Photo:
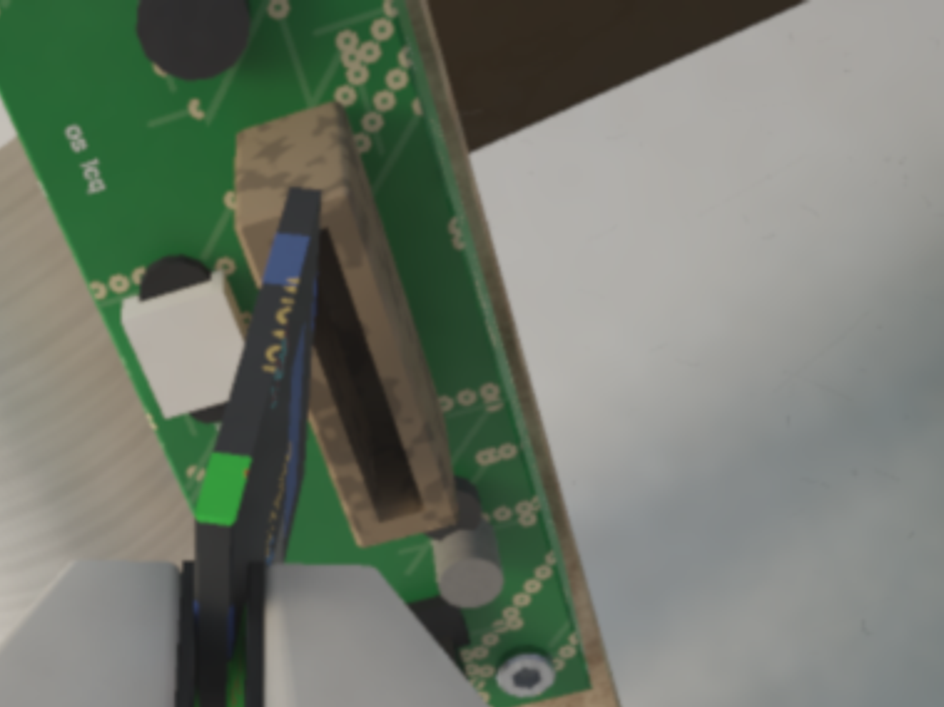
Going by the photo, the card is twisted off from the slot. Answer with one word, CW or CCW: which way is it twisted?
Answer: CW

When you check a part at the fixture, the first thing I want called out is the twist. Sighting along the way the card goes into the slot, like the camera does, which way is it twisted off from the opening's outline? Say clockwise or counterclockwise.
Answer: clockwise

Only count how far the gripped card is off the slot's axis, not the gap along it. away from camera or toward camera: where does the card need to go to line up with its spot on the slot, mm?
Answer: away from camera, 5.8 mm

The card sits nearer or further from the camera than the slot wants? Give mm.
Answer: Nearer, 5.8 mm.

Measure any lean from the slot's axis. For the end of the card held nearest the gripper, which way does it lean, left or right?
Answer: left

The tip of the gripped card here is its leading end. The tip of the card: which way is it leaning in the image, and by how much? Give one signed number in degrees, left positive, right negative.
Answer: -10.2°

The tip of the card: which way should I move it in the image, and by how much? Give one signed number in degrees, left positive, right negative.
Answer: 10.2°

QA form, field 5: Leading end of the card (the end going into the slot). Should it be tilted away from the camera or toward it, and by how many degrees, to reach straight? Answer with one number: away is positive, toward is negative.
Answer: 3.6°

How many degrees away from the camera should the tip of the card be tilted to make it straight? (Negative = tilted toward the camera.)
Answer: 3.6°

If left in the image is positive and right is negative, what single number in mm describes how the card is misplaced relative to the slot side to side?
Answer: +3.8 mm

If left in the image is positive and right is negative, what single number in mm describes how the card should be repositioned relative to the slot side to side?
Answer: -3.8 mm

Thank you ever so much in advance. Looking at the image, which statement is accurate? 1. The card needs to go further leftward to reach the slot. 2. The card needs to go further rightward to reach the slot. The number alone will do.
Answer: 2
